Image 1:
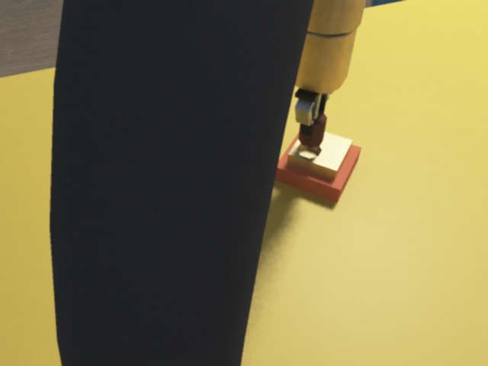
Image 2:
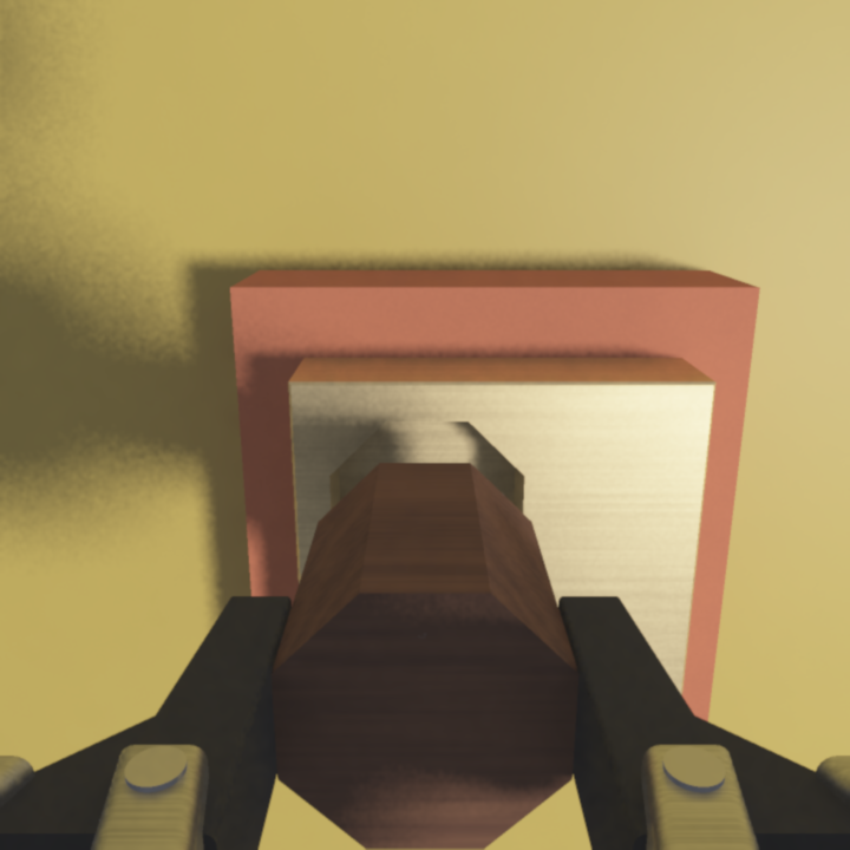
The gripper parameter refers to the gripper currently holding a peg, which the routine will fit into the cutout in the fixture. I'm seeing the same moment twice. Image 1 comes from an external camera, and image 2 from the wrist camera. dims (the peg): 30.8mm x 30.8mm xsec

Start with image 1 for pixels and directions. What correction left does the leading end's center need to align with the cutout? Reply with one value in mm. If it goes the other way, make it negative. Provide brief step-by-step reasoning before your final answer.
Leading end at (310, 139), cutout at (309, 149)
Gap along the axis ≈ 17.9 mm
Pushed straight in, it lands at (309, 149)
Its miss has a component of 0.1 px left
Scale that way ≈ 0.74 px/mm
Offset = 0.1 / 0.74 = 0.1 mm
So: -0.1
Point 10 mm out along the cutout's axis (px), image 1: (310, 144)
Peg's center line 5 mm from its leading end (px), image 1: (311, 136)
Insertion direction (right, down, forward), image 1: [0.02, 0.68, 0.73]
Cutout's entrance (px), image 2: (427, 513)
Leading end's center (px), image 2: (425, 562)
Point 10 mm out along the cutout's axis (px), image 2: (427, 539)
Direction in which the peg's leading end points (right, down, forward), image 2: [0.00, -0.29, 0.96]
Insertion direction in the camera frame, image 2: [0.00, -0.29, 0.96]
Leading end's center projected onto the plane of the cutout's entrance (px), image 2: (425, 513)
